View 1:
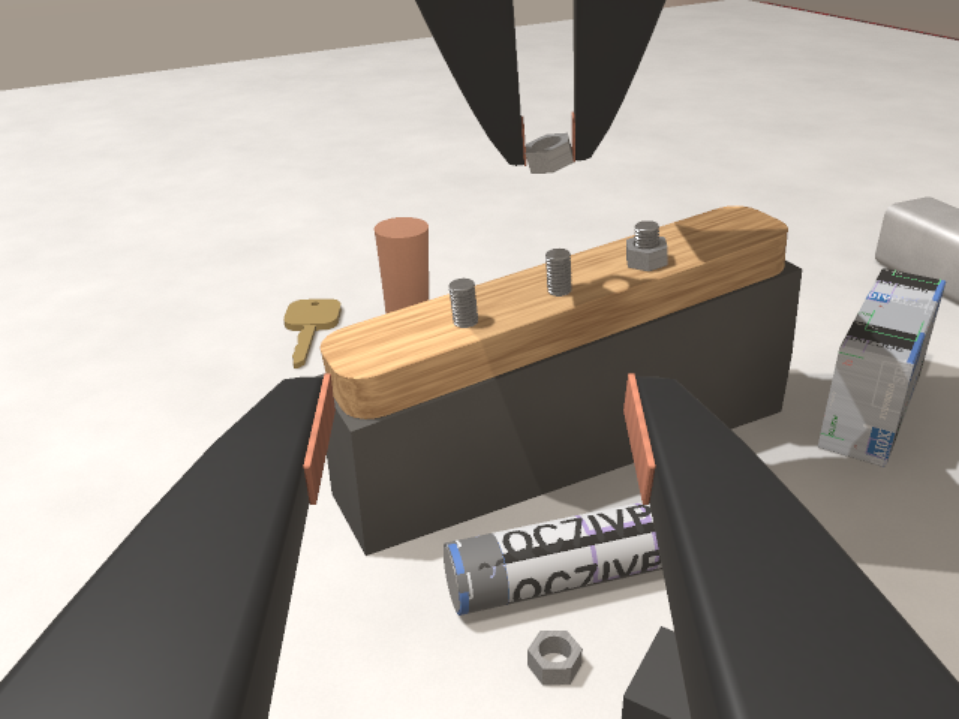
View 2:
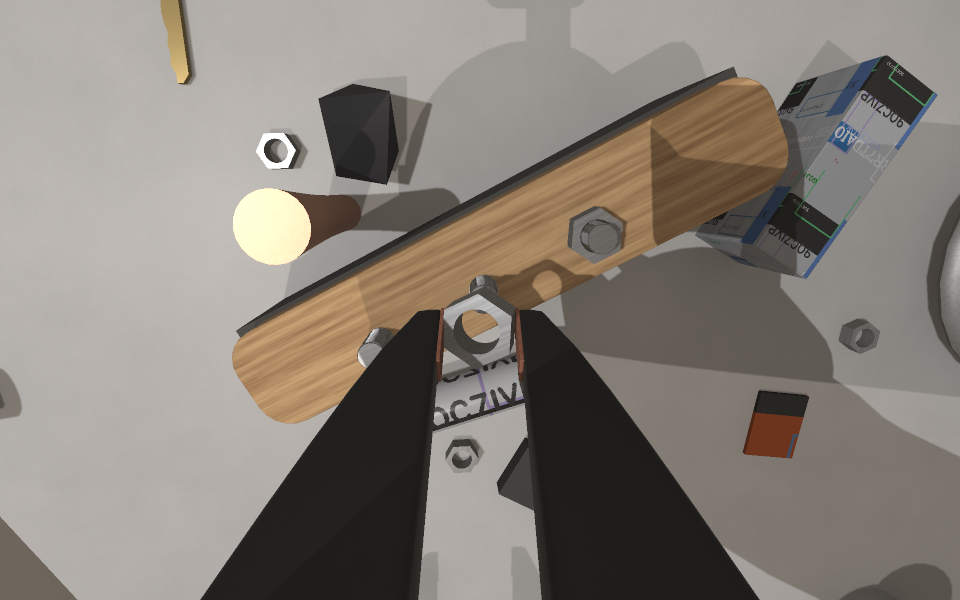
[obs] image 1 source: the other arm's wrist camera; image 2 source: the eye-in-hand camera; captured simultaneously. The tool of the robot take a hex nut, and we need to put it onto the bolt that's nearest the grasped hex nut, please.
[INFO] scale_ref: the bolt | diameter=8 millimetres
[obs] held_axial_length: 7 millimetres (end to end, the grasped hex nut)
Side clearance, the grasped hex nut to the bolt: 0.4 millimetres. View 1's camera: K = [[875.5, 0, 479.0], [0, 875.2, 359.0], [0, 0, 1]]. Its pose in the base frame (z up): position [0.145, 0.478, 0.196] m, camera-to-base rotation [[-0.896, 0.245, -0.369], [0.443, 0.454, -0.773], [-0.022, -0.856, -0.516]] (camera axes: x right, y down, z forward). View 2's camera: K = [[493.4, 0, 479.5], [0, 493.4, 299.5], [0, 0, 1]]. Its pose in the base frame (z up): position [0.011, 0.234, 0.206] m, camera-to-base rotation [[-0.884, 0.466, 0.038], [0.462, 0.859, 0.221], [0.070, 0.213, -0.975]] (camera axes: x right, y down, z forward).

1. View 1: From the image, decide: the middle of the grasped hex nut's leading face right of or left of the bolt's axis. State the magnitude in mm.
0.4 mm left
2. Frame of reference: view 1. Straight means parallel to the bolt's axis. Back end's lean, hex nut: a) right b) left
b
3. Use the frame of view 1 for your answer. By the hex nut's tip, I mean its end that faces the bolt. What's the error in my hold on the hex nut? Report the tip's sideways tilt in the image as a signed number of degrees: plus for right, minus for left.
11°
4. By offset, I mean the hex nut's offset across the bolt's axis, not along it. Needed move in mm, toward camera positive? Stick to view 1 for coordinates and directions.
2.6 mm
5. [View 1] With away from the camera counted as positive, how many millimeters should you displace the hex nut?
-2.6 mm
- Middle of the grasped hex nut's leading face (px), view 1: [552, 164]
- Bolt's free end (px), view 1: [557, 253]
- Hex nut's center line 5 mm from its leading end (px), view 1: [548, 148]
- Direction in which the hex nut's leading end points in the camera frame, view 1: [0.29, 0.81, 0.52]
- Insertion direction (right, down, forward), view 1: [0.09, 0.83, 0.54]
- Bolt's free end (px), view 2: [483, 299]
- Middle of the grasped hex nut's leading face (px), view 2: [483, 321]
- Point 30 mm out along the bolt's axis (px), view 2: [484, 337]
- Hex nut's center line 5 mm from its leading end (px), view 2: [478, 329]
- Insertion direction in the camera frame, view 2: [0.00, -0.25, 0.97]
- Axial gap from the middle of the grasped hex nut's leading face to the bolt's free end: 28.2 mm
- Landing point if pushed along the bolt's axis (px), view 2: [482, 289]
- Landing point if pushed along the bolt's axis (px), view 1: [556, 249]
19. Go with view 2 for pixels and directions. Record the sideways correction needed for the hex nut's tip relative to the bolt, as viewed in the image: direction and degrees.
Left, 11°
